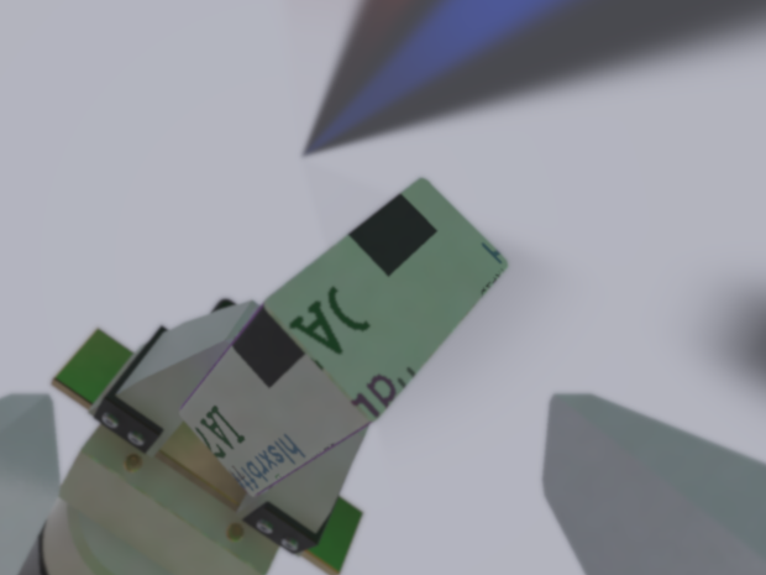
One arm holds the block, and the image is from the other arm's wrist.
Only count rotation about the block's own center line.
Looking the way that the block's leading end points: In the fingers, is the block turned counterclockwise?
yes

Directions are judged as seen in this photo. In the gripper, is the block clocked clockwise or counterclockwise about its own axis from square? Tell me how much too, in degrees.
clockwise, 15 deg

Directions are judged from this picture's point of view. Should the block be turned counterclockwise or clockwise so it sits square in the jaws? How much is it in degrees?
counterclockwise, 15 deg

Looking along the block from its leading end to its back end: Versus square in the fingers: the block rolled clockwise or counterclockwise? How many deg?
clockwise, 15 deg
